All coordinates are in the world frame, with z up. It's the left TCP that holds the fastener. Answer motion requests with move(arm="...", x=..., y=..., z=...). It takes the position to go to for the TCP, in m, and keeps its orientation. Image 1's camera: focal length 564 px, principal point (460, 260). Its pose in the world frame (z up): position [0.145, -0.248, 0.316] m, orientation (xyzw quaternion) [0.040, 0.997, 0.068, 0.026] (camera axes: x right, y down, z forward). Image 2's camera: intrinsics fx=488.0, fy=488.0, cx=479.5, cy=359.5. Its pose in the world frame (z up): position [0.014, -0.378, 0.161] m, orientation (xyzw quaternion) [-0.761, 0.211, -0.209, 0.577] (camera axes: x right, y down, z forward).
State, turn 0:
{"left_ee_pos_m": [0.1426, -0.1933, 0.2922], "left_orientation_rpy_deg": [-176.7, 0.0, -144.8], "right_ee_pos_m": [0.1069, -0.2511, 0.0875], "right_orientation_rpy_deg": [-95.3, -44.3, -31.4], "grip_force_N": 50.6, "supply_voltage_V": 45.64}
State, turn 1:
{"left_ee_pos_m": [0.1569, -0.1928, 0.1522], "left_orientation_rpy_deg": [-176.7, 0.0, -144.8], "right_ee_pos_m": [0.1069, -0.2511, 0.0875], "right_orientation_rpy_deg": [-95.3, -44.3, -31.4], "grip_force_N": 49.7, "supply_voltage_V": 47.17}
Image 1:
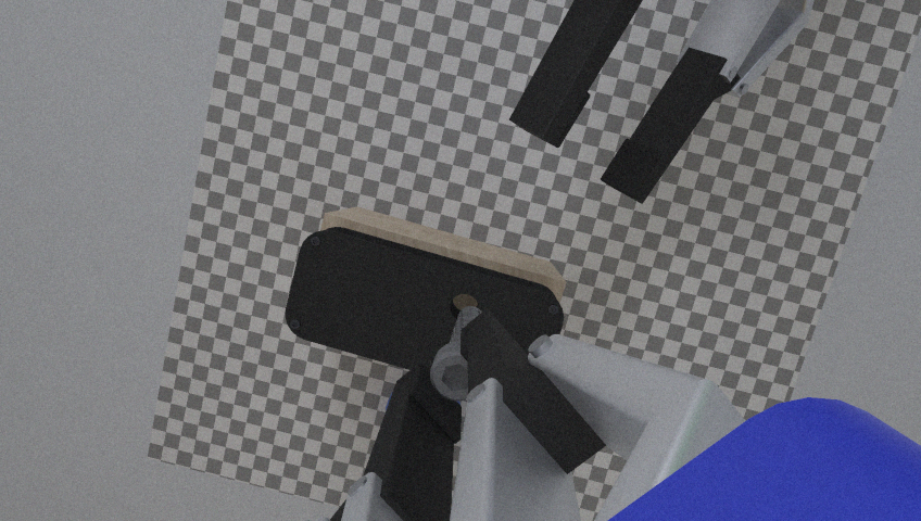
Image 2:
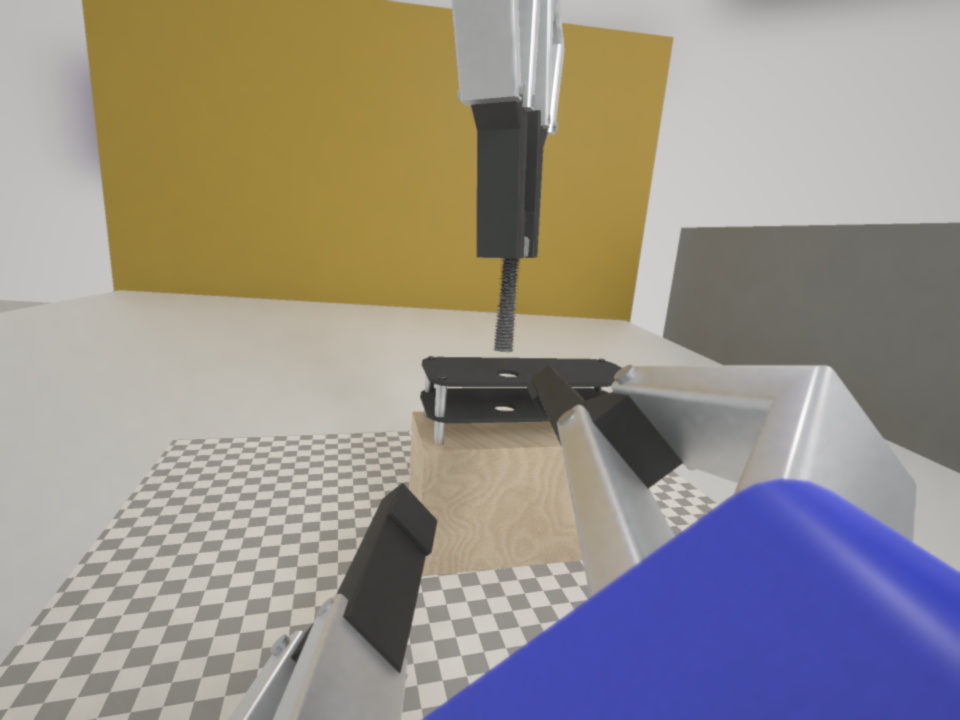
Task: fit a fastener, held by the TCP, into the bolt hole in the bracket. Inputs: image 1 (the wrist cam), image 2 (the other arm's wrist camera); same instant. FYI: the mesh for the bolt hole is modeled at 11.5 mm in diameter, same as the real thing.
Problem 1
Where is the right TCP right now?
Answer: [0.1069, -0.2511, 0.0875]

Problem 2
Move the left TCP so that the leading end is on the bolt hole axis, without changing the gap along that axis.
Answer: move(arm="left", x=0.1599, y=-0.1942, z=0.1522)

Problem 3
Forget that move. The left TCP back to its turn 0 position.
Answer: move(arm="left", x=0.1426, y=-0.1933, z=0.2922)

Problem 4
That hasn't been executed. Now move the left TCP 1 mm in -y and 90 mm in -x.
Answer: move(arm="left", x=0.0669, y=-0.1938, z=0.1522)
